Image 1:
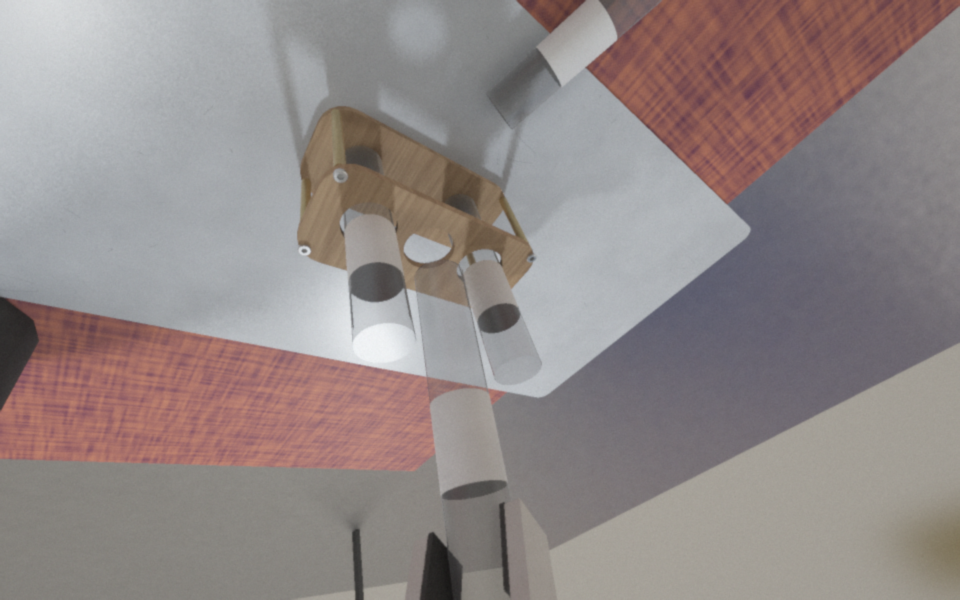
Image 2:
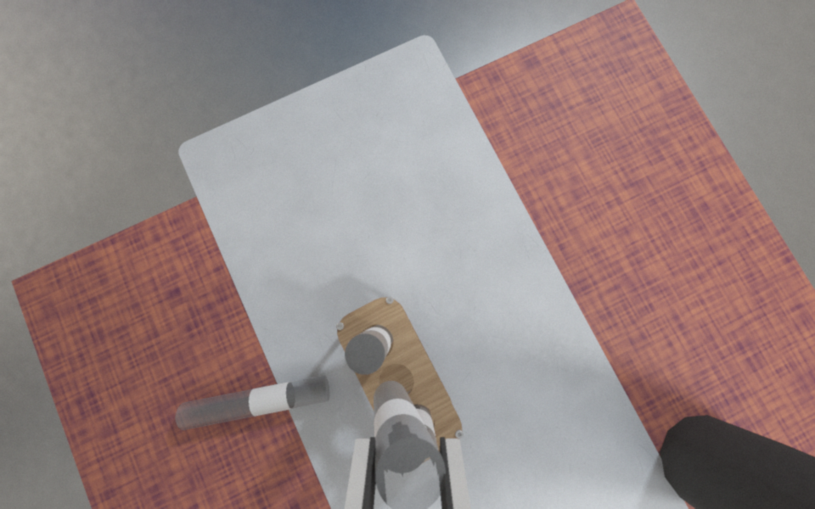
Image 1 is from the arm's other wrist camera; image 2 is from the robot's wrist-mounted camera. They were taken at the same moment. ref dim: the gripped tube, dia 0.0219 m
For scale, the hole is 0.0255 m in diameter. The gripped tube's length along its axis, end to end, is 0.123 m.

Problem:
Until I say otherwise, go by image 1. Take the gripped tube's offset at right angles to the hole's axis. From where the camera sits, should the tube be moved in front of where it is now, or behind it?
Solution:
behind
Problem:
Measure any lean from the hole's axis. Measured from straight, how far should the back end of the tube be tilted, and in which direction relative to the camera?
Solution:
5°, toward the camera
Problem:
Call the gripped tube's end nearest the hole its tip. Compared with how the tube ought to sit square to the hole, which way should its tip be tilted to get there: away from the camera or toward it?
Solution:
Away from the camera
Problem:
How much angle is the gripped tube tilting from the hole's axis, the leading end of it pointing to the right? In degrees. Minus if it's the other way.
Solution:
4
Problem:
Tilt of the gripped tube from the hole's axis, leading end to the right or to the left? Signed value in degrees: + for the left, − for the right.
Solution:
-4
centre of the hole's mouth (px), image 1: [429, 249]
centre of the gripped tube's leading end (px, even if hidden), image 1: [438, 274]
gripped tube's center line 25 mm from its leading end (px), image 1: [446, 320]
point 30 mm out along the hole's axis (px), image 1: [441, 291]
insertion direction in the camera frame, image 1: [-0.25, -0.74, 0.63]
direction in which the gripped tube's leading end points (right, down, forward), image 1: [-0.18, -0.81, 0.56]
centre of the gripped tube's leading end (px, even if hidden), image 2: [390, 397]
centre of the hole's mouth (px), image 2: [396, 381]
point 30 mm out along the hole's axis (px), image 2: [394, 391]
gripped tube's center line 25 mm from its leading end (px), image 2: [392, 406]
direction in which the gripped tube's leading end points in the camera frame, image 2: [-0.10, 0.17, 0.98]
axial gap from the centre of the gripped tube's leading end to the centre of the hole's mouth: 25.1 mm
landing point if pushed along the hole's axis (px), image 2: [392, 389]
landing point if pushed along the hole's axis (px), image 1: [429, 239]
